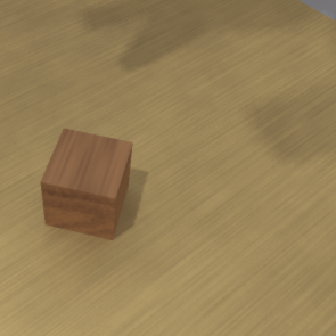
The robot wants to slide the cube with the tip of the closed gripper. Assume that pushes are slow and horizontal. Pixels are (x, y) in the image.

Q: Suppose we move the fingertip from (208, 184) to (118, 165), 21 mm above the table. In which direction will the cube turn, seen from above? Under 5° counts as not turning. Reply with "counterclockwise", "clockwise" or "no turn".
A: counterclockwise
